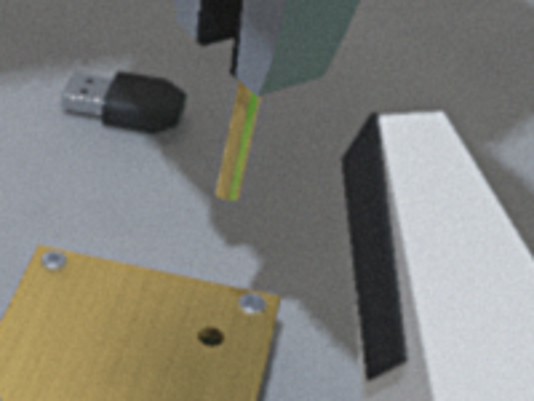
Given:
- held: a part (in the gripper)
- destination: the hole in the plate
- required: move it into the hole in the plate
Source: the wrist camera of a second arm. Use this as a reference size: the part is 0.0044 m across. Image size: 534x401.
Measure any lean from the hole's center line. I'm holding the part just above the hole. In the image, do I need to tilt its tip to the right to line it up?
Yes
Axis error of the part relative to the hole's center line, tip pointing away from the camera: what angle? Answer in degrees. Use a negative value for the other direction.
-21
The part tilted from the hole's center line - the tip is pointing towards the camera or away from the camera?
Towards
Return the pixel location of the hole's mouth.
(211,336)
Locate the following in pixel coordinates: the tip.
(227,196)
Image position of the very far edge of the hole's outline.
(212,327)
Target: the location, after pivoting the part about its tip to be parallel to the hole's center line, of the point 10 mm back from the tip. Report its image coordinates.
(233,152)
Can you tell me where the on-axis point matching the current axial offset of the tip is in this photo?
(230,202)
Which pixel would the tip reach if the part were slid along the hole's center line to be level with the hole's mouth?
(208,330)
